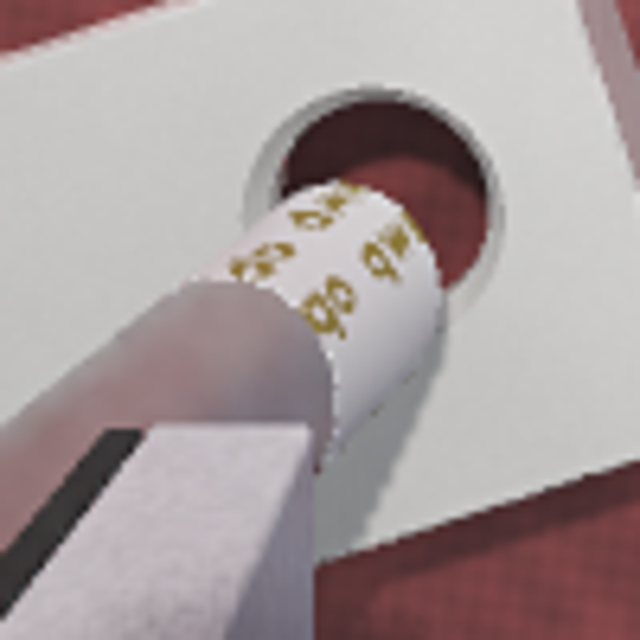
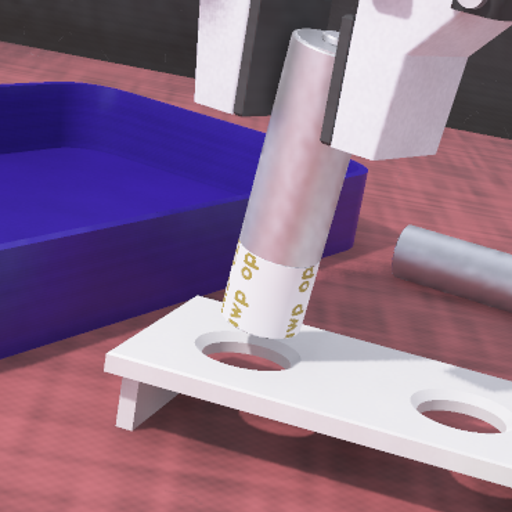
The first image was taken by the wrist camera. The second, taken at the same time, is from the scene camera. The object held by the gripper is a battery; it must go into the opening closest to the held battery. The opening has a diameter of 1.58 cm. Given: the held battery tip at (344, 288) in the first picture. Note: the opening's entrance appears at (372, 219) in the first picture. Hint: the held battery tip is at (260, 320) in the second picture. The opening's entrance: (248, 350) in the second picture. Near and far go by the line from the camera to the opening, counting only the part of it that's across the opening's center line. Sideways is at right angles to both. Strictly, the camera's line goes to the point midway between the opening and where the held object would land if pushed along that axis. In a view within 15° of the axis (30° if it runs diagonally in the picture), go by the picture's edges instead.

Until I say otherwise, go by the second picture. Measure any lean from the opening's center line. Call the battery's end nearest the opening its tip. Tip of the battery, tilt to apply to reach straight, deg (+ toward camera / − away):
7°

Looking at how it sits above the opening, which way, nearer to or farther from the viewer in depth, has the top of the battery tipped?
Toward the viewer

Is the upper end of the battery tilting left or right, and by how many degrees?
Right, 5 degrees

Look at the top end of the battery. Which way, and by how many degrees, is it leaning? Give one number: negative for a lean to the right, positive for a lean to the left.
-5°

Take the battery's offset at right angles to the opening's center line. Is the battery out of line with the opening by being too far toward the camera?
No

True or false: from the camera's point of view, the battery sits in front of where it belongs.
False

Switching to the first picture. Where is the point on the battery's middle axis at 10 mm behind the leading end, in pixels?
(263, 364)

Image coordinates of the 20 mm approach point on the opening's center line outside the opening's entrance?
(253, 384)

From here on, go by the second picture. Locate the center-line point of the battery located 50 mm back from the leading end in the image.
(336, 43)

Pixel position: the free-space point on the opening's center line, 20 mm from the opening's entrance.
(267, 241)

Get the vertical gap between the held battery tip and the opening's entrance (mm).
5.3 mm

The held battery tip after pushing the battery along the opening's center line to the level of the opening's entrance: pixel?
(255, 348)

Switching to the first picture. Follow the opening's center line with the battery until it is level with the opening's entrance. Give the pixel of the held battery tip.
(372, 249)
